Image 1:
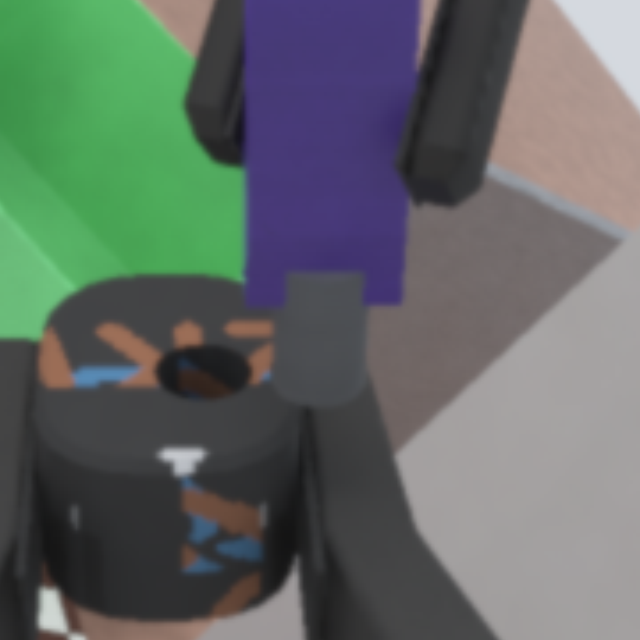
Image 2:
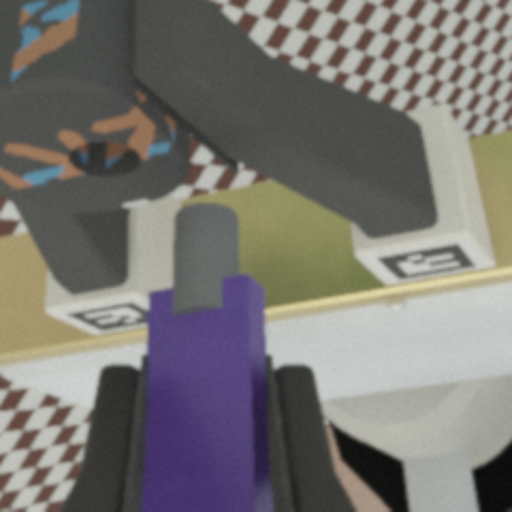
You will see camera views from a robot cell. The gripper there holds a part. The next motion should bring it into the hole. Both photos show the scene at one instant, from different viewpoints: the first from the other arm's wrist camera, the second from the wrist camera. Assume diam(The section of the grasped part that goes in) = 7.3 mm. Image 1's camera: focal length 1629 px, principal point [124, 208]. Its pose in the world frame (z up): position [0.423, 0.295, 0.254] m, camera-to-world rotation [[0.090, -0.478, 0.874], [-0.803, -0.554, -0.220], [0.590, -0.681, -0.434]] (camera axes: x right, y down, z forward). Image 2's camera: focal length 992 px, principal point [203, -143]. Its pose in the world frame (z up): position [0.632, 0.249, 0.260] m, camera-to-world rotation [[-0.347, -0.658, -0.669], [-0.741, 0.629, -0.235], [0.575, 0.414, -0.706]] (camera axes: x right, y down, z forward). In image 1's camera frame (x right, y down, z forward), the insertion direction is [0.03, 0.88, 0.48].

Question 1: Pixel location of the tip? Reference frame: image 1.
[317, 381]
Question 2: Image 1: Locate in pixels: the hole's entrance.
[203, 371]
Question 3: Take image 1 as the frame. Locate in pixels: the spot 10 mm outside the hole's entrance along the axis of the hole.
[202, 268]
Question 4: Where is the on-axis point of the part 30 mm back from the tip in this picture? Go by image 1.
[330, 22]
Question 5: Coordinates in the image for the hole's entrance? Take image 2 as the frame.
[105, 159]
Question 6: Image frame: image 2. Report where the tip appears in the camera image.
[206, 216]
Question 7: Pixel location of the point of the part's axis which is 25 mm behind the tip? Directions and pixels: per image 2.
[206, 468]
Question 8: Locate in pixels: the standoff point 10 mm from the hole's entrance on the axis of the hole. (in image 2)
[98, 246]
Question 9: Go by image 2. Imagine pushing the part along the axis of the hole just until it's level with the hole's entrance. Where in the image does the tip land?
[206, 176]
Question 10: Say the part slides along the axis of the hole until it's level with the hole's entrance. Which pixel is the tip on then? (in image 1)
[315, 430]
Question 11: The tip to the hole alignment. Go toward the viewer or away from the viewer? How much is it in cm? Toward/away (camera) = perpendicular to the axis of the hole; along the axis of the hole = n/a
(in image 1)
away, 0.80 cm
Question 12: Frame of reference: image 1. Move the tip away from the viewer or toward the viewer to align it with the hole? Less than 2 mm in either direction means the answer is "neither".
away
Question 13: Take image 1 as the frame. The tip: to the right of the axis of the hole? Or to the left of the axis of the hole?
right
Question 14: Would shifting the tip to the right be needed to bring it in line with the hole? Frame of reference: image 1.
no
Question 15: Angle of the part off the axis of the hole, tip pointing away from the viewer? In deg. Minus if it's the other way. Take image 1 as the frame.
0
